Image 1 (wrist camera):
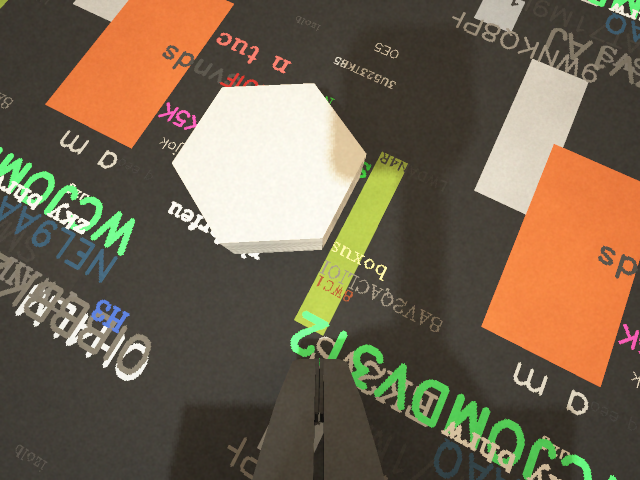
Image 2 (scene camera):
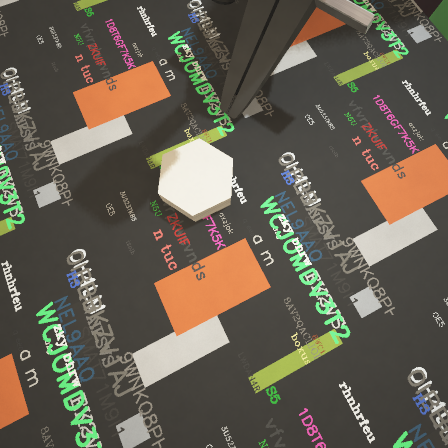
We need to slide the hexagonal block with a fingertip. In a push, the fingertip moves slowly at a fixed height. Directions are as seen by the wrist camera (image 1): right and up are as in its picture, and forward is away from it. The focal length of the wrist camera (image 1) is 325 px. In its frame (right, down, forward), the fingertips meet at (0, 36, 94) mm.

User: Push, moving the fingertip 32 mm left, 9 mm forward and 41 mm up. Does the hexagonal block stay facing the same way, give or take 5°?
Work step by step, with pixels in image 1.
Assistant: The push goes from (319, 363) to (219, 224).
In image 1, it goes mostly up.
The center of mass is at (273, 170).
The push's line passes left of the center of mass.
Pushing up, left of the center of mass, turns it clockwise.
Answer: No
